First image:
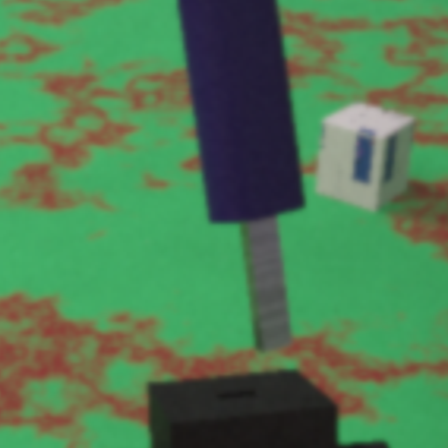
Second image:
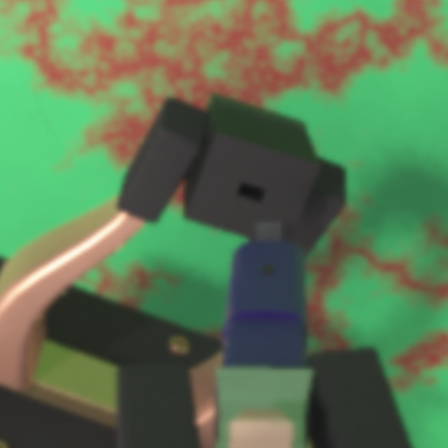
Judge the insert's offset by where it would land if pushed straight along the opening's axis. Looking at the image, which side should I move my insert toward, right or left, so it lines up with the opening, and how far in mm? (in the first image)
Left, 3.9 mm
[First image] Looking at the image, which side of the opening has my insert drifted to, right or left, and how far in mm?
Right, 3.9 mm
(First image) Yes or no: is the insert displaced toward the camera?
Yes
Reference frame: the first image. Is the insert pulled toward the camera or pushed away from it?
pulled
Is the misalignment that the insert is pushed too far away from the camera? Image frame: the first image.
No
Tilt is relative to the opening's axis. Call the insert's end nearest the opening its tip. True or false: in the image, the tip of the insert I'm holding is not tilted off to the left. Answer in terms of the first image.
True
